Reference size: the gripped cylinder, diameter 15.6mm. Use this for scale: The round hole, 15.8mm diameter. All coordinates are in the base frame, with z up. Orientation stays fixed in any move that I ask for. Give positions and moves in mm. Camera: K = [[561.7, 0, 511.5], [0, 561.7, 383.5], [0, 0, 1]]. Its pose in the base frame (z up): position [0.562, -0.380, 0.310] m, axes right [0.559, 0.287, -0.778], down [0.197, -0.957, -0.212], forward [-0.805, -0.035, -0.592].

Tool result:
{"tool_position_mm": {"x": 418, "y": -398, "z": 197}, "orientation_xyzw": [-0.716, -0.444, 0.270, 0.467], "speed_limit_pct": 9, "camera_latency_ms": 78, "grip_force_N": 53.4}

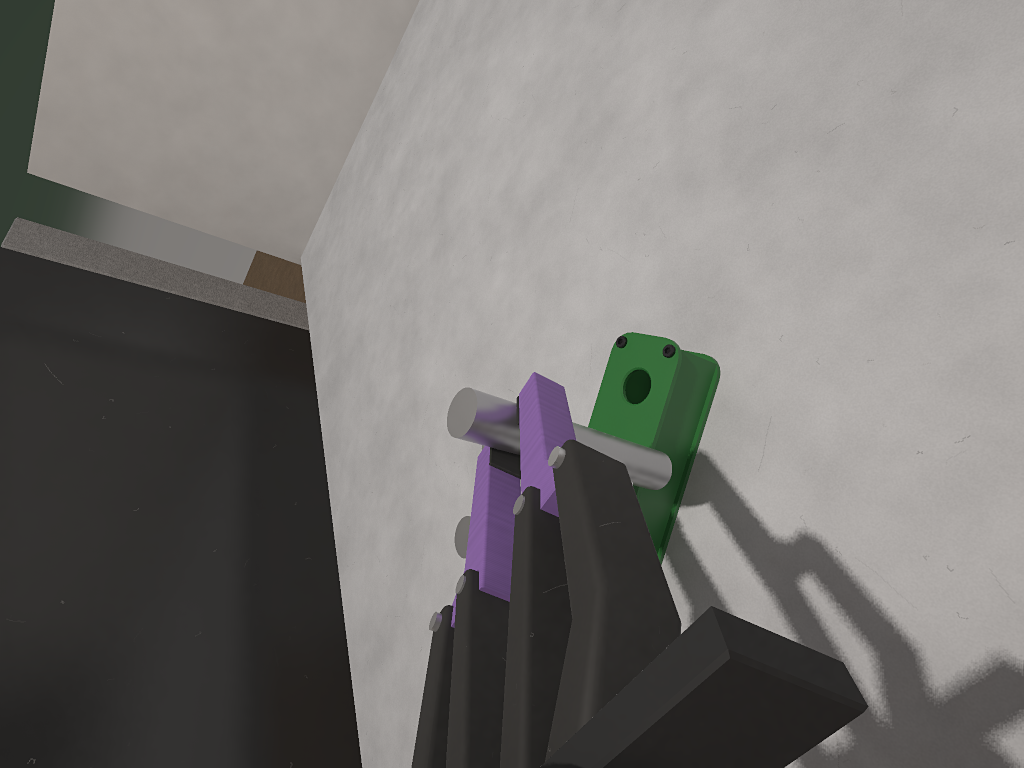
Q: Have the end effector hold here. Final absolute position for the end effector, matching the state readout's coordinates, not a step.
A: {"x": 418, "y": -398, "z": 197}

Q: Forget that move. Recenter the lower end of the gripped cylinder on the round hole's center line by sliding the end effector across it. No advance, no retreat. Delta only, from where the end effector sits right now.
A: {"x": -28, "y": 30, "z": 0}
